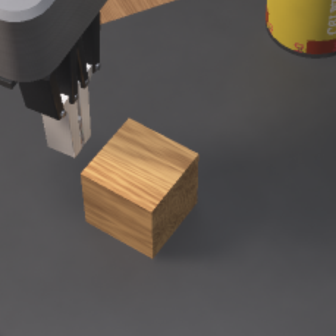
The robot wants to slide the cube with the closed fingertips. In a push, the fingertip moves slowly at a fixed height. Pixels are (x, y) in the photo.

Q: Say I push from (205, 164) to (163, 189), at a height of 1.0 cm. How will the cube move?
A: It slides along with almost no turn.

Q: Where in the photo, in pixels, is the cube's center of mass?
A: (140, 188)
